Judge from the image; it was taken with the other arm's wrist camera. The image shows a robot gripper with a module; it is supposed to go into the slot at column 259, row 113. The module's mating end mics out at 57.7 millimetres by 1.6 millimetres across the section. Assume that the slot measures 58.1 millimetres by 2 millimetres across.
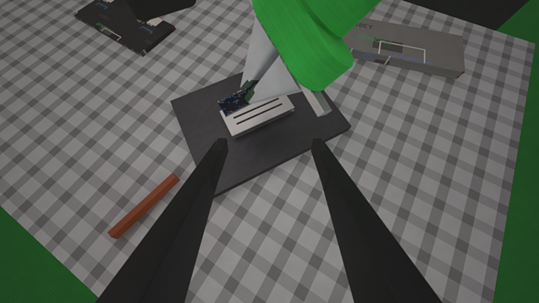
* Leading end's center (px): (250, 103)
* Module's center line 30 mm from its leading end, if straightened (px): (247, 83)
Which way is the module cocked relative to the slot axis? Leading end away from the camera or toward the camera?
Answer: Away
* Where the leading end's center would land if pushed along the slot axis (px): (253, 116)
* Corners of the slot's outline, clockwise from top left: (236, 123), (281, 103), (282, 104), (237, 124)
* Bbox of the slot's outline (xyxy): [236, 103, 282, 124]
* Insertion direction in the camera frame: [0.01, 0.37, 0.93]
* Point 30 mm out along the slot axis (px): (257, 97)
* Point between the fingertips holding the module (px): (246, 95)
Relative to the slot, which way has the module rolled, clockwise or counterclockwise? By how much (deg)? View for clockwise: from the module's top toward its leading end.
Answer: Counterclockwise, 2°
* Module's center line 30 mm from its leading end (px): (247, 88)
